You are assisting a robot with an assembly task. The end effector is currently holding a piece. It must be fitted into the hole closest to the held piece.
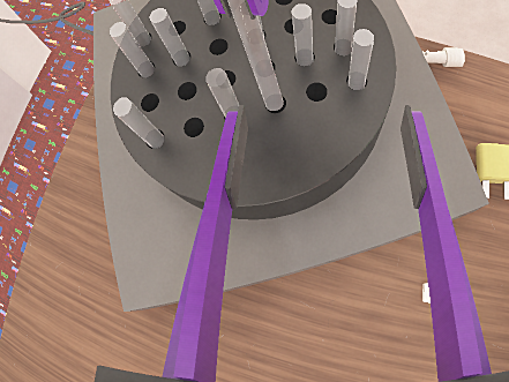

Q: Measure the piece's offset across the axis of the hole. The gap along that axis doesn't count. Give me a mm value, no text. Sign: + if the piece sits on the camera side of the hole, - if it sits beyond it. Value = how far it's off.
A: 2.3

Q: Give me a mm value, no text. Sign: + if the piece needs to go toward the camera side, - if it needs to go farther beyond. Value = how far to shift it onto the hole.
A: -2.3

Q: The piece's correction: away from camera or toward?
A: Away from the camera.

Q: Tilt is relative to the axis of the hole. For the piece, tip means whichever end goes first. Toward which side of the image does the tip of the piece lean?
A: Right

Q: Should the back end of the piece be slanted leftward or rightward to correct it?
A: It should be slanted rightward.

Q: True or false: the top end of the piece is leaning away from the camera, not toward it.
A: True

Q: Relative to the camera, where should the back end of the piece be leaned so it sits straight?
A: Toward the camera

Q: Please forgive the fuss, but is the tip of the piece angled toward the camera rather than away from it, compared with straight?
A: Yes
